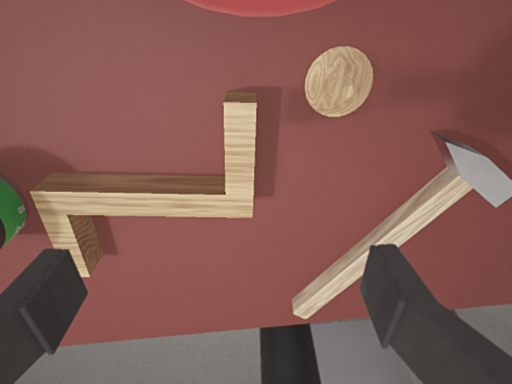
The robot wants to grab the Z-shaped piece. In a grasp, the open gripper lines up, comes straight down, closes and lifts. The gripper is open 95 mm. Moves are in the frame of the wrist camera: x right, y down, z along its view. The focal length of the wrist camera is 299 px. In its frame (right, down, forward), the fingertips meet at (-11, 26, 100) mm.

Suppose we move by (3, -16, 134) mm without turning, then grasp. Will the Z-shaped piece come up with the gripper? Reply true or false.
false
